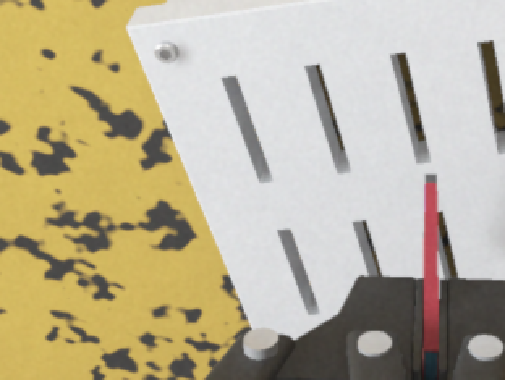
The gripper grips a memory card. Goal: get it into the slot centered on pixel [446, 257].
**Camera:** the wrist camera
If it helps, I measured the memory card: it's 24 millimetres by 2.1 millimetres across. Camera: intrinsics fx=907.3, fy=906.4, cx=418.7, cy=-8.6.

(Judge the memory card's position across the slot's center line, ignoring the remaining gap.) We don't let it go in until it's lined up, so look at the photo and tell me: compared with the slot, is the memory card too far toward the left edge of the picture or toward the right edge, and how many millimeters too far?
Toward the left edge, 3 mm
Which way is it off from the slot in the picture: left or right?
Left
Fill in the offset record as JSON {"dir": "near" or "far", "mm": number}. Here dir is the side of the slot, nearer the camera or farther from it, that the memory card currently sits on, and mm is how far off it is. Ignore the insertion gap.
{"dir": "near", "mm": 20}
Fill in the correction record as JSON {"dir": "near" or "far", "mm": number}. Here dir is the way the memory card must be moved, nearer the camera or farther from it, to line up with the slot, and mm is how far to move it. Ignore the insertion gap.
{"dir": "far", "mm": 20}
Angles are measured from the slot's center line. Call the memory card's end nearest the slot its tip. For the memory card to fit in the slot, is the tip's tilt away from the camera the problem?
No
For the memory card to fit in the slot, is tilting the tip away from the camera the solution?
Yes
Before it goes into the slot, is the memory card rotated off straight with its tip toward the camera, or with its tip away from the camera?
It's rotated with its tip toward the camera.
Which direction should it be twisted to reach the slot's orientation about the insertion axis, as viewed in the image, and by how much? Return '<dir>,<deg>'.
counterclockwise,11
